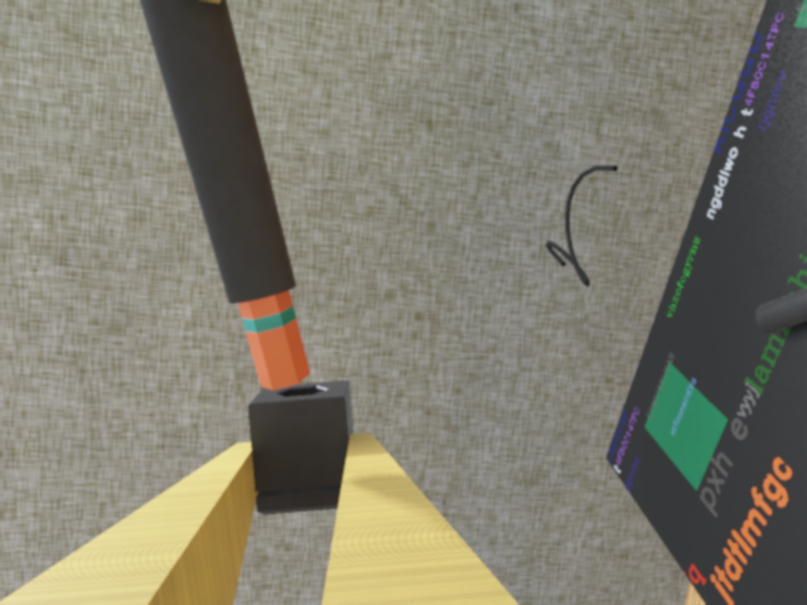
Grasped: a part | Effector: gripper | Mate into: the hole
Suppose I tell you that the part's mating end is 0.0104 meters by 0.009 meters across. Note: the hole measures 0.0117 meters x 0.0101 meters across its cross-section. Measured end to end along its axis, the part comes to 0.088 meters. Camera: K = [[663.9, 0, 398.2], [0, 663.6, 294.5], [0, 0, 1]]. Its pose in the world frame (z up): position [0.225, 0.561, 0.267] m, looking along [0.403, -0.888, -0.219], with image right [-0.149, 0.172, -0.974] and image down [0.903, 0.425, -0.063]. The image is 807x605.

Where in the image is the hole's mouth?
[301, 391]

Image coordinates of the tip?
[286, 380]

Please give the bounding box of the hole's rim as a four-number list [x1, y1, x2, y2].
[278, 386, 325, 396]

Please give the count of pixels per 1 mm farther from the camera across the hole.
0.8

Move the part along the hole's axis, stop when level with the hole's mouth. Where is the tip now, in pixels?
[288, 409]

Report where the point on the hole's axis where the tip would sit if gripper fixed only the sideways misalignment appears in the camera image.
[299, 365]

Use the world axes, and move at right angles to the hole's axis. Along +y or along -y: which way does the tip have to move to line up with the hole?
-y

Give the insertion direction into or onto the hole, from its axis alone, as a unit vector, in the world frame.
[0.91, 0.38, -0.15]

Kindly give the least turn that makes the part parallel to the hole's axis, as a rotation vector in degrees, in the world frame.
[5, -9, 6]

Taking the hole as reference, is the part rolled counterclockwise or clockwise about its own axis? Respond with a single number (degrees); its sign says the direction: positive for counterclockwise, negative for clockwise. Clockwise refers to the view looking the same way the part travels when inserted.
6

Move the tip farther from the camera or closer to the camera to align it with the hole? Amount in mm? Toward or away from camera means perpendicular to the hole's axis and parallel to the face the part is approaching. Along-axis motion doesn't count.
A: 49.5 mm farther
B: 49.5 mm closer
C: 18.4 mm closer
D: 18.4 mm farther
D

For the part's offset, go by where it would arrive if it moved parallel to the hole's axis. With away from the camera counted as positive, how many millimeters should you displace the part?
18.4 mm

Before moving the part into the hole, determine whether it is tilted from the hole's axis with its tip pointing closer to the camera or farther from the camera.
farther

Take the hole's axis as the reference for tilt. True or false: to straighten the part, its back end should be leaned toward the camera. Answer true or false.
false

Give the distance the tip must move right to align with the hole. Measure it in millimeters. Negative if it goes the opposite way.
3.2

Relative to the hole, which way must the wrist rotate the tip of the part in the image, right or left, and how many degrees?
Left, 10 degrees
